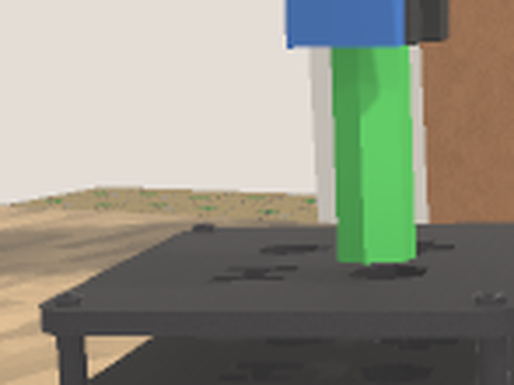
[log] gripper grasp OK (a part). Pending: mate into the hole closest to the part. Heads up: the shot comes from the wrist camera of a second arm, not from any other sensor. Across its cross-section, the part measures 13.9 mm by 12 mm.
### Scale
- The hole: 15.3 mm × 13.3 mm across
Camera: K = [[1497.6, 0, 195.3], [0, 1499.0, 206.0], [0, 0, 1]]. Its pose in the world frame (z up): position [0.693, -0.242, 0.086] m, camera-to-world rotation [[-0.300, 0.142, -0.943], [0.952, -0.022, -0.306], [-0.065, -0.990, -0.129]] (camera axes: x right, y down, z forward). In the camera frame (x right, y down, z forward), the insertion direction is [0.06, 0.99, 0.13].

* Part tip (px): [377, 259]
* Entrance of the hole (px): [388, 272]
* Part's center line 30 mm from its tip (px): [371, 87]
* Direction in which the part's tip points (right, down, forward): [0.04, 1.00, 0.06]
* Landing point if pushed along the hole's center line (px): [378, 276]
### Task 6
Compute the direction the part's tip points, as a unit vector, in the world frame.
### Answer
[0.07, 0.00, -1.00]
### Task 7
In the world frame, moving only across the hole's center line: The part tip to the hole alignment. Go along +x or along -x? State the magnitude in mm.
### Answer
Unclear from this view: probably between 6.0 mm -x and 5.0 mm +x. A closer look or another angle would help.
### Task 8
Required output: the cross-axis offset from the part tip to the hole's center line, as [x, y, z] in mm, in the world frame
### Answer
[-4.1, 1.1, 0.0]
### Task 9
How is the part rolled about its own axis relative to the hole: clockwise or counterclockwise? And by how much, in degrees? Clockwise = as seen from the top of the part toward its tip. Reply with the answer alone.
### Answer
Clockwise, 7 deg
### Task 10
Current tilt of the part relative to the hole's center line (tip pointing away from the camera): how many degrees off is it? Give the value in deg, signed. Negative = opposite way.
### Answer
-4
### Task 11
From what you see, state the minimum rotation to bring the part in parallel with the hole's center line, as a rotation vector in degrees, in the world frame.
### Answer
[0, 4, 0]
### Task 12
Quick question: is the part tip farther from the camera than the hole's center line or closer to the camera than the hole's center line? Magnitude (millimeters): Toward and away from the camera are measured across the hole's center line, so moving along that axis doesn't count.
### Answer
Can't tell exactly from this view: probably between 9.0 mm closer and 6.0 mm farther. I'd look again from closer, or from another side.
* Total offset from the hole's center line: 4.2 mm
